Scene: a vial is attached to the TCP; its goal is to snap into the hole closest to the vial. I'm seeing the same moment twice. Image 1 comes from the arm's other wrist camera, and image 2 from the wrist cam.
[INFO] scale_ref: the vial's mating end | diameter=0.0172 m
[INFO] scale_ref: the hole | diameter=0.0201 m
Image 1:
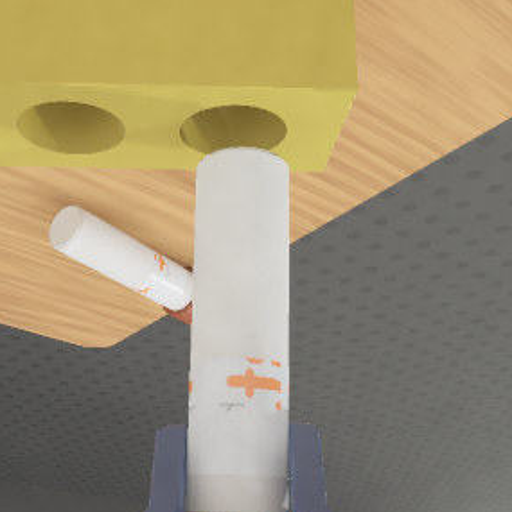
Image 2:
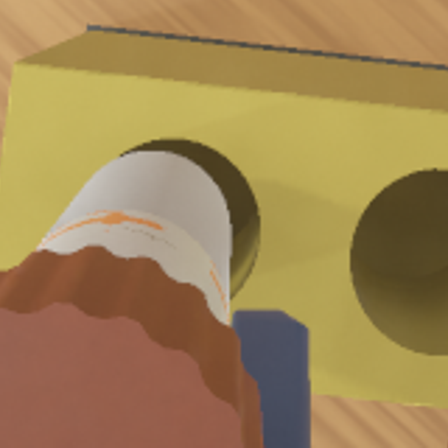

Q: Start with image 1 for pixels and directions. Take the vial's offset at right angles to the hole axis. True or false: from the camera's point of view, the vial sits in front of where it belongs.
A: False
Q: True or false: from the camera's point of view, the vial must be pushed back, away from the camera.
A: False
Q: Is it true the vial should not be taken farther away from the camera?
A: Yes
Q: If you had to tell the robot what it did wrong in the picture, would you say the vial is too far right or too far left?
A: I'd say it's too far right.
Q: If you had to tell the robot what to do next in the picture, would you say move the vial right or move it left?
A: I'd say move it left.
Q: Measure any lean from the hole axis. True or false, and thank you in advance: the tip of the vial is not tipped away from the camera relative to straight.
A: True
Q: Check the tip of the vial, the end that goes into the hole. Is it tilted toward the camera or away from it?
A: Toward the camera
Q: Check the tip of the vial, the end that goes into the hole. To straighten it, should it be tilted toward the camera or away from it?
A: Away from it
